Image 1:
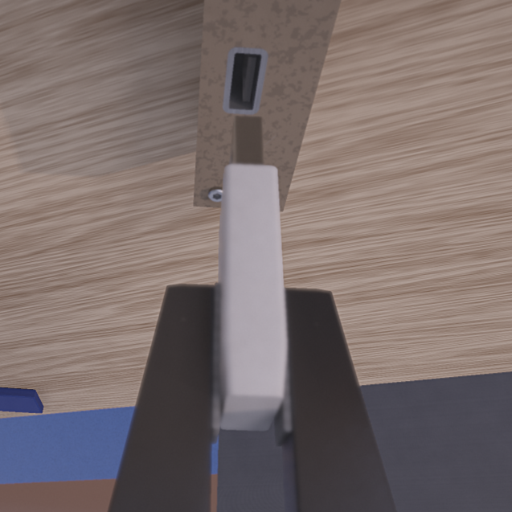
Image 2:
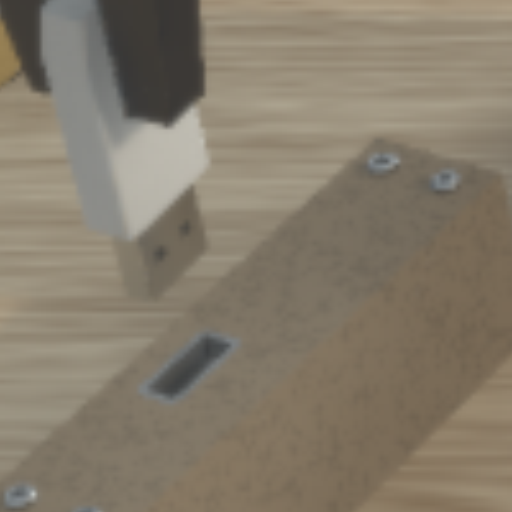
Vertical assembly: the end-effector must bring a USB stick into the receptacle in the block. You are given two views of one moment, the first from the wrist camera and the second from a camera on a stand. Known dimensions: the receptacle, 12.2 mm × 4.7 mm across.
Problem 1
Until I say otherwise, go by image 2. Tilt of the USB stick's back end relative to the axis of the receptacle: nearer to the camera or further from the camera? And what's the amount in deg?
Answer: nearer, 2°
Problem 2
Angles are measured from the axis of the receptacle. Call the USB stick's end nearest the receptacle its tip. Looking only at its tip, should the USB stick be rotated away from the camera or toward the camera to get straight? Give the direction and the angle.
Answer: Toward the camera, 2°
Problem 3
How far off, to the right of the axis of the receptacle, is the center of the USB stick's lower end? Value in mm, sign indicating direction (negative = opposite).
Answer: 0.0
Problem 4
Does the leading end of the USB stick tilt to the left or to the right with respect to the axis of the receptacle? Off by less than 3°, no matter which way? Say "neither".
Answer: neither
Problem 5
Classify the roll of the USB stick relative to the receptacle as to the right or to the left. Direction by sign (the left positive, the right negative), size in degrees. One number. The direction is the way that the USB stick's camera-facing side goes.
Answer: -1
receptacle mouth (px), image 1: [244, 82]
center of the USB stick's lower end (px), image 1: [244, 142]
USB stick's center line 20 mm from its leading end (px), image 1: [246, 243]
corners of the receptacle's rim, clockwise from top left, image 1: [234, 52], [262, 54], [253, 110], [228, 108]
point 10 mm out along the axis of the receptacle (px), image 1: [244, 121]
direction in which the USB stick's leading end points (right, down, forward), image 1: [0.03, -0.85, 0.52]
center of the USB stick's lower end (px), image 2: [167, 272]
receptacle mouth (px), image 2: [189, 367]
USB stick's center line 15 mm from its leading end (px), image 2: [144, 178]
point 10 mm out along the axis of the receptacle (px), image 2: [174, 304]
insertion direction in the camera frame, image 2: [0.11, 0.86, 0.50]
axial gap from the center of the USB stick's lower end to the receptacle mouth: 15.1 mm
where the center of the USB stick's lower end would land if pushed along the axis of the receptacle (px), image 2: [189, 367]
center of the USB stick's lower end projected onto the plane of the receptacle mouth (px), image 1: [244, 82]
